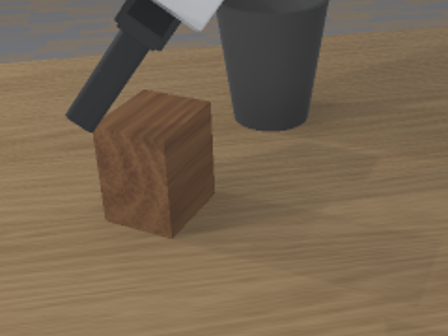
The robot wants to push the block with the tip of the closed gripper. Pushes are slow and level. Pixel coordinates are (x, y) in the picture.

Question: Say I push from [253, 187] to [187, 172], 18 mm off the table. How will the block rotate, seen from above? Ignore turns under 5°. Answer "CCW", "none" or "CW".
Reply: CCW
